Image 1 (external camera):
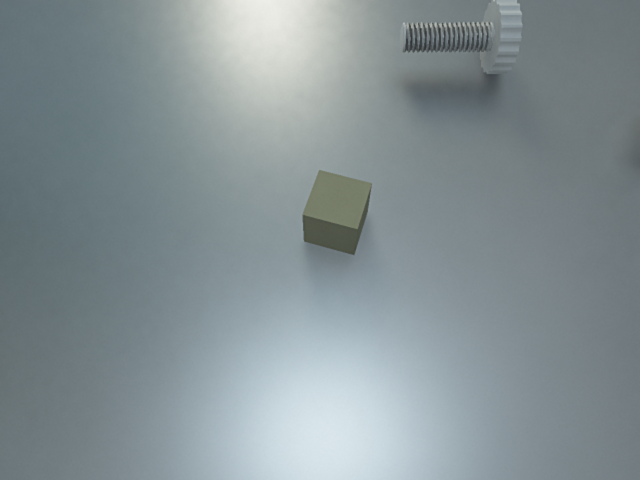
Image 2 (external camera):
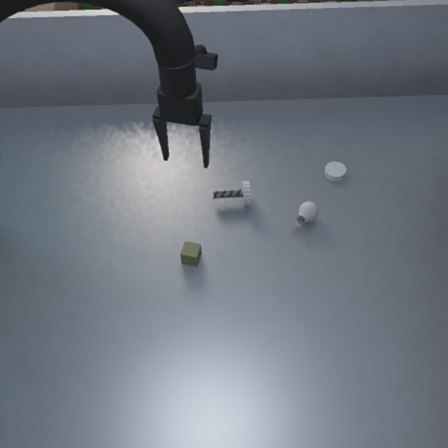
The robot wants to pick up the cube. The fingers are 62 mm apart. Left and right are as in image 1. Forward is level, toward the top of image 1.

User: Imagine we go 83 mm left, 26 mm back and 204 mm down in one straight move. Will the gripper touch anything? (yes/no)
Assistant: no
